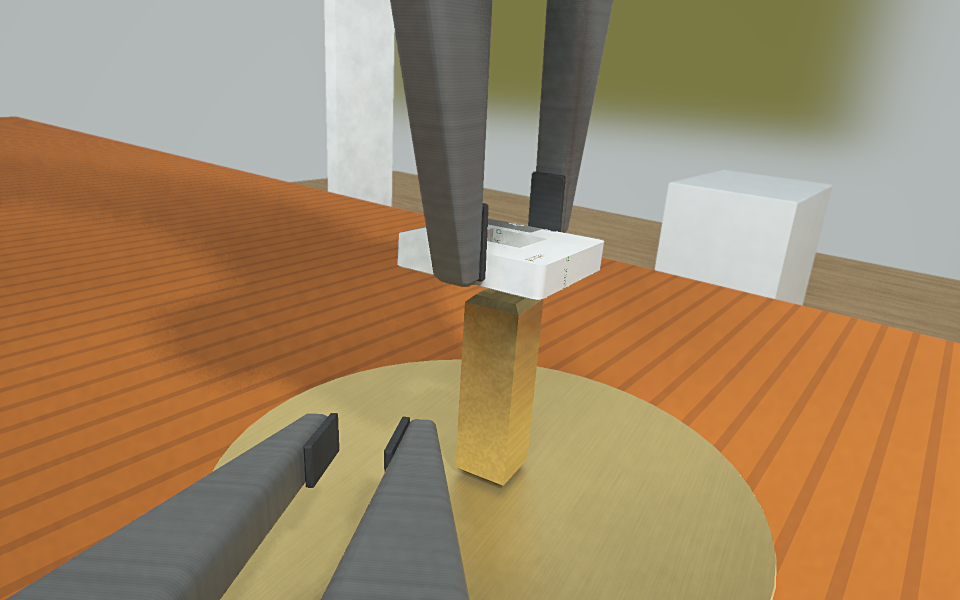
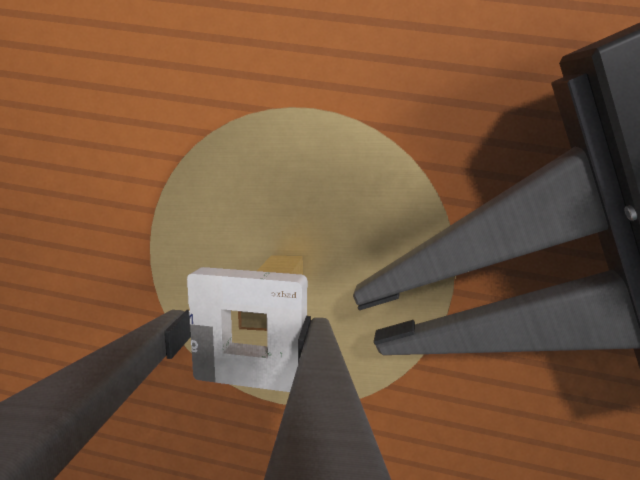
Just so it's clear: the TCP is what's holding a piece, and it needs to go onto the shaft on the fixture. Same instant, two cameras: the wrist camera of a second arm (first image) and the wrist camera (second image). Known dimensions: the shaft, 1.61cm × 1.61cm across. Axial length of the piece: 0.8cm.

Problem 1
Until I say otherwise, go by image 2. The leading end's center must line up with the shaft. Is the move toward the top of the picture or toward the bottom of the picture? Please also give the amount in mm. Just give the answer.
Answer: up, 1 mm
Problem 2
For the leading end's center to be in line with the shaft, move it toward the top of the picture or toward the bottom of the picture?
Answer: up
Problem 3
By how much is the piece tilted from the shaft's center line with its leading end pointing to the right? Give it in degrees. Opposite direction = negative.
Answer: 3
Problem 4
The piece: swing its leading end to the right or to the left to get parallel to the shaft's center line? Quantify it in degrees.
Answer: left, 3°
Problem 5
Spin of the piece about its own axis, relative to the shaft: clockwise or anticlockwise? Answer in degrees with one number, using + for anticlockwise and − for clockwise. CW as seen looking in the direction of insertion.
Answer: -1
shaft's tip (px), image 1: (505, 293)
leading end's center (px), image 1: (502, 267)
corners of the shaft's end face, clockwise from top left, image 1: (475, 294), (496, 283), (534, 292), (515, 304)
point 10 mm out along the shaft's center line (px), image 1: (508, 258)
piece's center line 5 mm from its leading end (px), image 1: (504, 249)
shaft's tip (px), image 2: (256, 313)
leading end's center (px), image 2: (252, 323)
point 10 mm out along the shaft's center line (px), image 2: (247, 324)
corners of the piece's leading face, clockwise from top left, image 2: (198, 266), (307, 274), (306, 380), (203, 367)
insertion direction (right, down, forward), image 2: [0.14, -0.22, 0.96]
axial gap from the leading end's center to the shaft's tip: 7 mm
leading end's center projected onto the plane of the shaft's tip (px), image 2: (258, 315)
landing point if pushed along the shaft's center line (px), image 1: (500, 293)
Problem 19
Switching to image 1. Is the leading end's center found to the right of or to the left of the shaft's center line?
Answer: left
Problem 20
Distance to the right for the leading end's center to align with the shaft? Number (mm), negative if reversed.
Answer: 1
